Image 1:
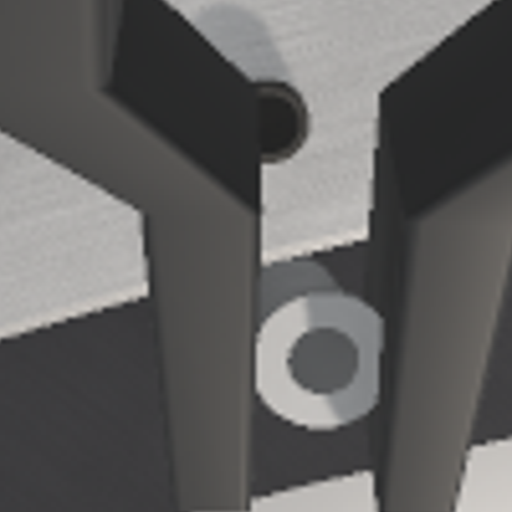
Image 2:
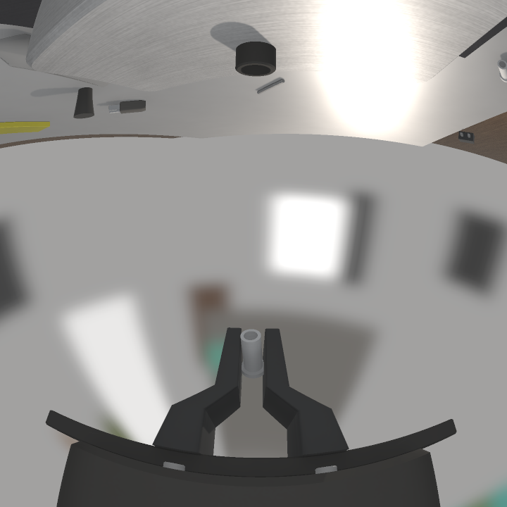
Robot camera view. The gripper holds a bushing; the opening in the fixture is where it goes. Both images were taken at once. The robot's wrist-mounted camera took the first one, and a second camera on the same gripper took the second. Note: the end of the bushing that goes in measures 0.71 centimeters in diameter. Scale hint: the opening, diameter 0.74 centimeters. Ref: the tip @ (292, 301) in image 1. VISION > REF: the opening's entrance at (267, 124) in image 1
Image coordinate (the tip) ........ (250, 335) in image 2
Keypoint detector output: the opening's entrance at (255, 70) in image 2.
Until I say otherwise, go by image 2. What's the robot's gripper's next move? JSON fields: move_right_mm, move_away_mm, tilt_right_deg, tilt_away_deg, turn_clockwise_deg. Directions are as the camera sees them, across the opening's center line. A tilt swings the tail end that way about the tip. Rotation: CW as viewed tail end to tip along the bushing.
{"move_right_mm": 0.1, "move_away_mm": -3.3, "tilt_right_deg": -4, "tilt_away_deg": 0, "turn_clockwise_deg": 0}
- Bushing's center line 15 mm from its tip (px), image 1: (318, 351)
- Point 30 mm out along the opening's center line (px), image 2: (253, 185)
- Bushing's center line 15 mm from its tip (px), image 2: (253, 364)
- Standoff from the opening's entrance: 79.5 mm
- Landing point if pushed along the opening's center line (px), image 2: (254, 74)
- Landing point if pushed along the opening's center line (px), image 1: (265, 151)
